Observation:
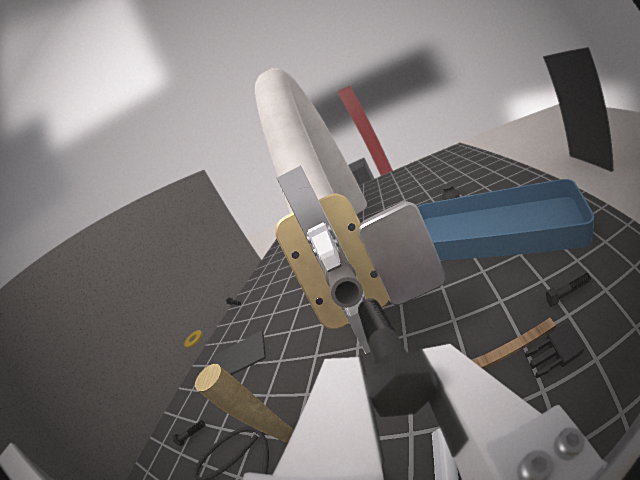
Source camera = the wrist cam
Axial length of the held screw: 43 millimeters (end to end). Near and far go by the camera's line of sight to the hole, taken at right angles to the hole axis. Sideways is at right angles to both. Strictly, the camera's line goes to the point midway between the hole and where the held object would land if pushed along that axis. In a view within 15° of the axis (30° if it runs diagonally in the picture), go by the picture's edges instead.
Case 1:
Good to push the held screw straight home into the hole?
Not yet. Tilt the held screw's rear end 2 deg right and 2 deg to the near side, pivoting on its tip. Move the held screw 5 mm left and 5 mm to the near side. Then slide it straight in.
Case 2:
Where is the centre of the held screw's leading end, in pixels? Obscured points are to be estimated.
[369, 308]
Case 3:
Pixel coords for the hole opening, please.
[347, 292]
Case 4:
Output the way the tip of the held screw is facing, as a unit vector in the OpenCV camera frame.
[0.04, -0.09, 1.00]
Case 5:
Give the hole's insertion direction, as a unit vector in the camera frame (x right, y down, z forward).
[0.02, -0.04, 1.00]
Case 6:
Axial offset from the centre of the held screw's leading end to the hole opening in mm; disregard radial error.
11 mm
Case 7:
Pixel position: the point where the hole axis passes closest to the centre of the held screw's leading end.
[350, 301]
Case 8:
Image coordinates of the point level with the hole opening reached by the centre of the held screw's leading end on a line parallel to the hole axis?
[363, 299]
